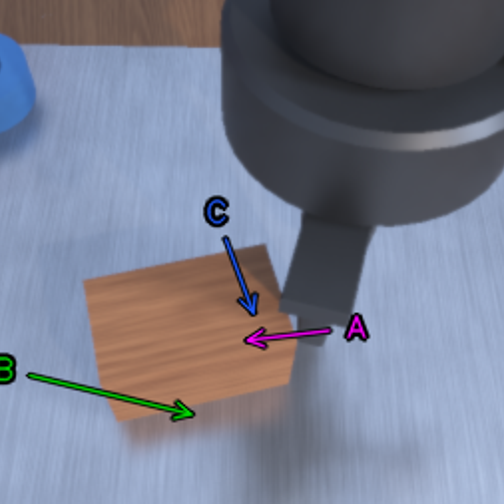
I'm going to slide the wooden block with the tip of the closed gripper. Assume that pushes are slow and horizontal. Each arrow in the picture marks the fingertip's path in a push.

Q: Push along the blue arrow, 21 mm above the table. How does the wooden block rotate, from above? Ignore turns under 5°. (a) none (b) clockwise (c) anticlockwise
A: b
